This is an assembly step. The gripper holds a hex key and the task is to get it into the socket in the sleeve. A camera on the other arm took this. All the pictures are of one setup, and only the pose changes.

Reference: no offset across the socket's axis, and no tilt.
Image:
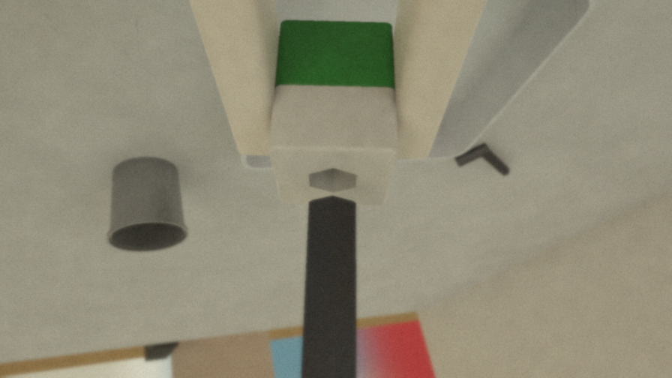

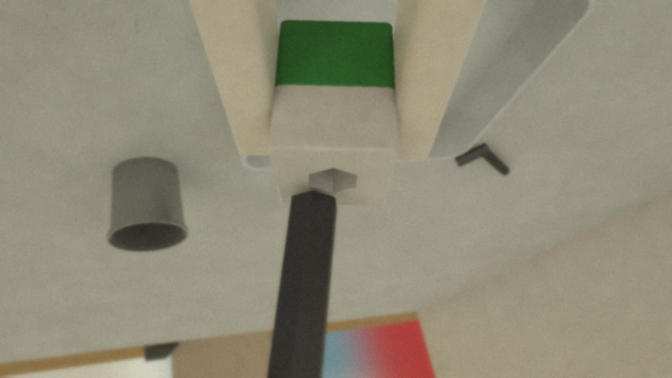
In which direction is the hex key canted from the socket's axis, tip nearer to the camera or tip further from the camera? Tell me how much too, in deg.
Further, 0.2 degrees
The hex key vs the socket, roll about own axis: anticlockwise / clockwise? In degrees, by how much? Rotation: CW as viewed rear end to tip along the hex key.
Anticlockwise, 4.6 degrees
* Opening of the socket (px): [332, 180]
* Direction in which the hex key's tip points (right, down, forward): [0.08, -0.90, 0.44]

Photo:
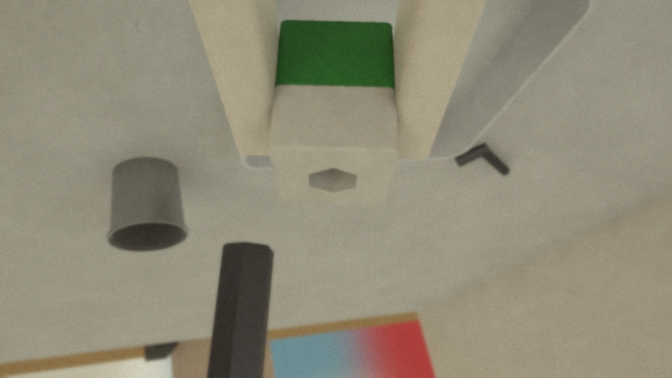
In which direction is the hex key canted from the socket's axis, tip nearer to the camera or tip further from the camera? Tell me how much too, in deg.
Nearer, 8.5 degrees
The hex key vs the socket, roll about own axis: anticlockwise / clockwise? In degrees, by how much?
Anticlockwise, 1.2 degrees
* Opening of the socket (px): [332, 180]
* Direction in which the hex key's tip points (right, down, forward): [0.05, -0.95, 0.30]

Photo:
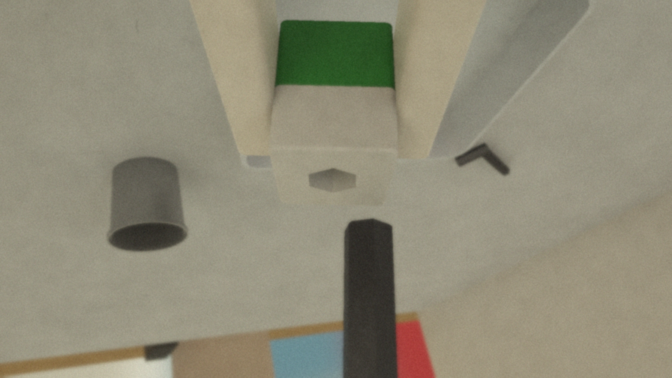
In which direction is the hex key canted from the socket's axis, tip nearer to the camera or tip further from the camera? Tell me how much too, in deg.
0.0 degrees
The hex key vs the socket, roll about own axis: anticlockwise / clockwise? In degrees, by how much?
Clockwise, 8.9 degrees
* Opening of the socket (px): [332, 180]
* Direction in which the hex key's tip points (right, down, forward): [0.02, -0.90, 0.43]
